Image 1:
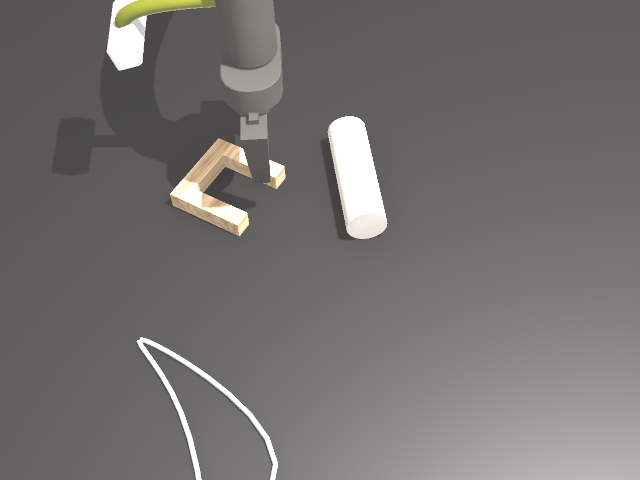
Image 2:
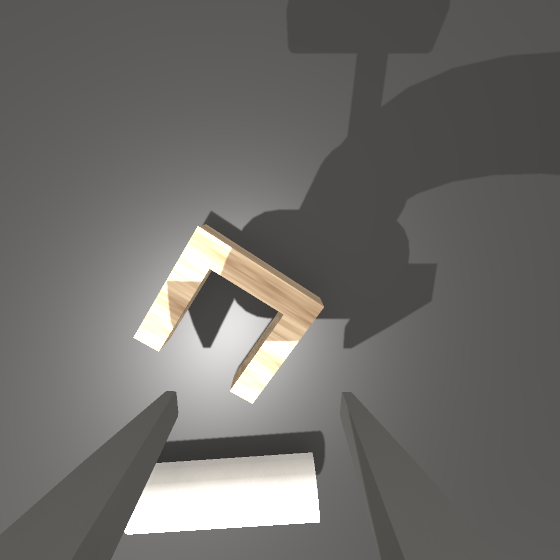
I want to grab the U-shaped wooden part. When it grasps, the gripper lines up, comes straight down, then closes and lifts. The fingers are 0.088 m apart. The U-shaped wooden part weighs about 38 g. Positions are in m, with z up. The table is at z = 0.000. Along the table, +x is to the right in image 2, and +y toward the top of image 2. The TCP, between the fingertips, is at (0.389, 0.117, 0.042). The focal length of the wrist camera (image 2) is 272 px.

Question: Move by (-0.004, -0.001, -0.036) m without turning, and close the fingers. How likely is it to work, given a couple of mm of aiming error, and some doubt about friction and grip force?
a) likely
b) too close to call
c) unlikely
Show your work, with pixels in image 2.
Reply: Open fingertips: (190, 367) and (322, 367)
Their height above the table: 0.007 m
Way in: clear.
The fingers overlap it by 0.011 m from their tips.
Width at the pads: 0.030 m
Once gripped, the pads press on it head-on.
Weight: about 38 g
Center of mass: (236, 307), 0.045 m horizontally from the middle of where it's gripped
The pads can hold that.
Answer: a

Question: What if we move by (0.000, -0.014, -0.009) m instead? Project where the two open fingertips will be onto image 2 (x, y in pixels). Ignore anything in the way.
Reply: (185, 413) and (336, 414)

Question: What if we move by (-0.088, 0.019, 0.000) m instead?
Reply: (3, 371) and (173, 372)

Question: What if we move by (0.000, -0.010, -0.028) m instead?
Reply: (194, 385) and (330, 386)

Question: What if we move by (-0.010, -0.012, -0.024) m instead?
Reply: (176, 393) and (315, 394)

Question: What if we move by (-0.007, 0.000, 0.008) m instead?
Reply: (157, 413) and (330, 414)

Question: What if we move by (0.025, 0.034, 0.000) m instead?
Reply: (220, 345) and (393, 346)

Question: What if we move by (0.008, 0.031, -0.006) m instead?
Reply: (190, 345) and (356, 346)

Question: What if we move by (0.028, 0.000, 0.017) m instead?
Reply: (224, 426) and (407, 427)
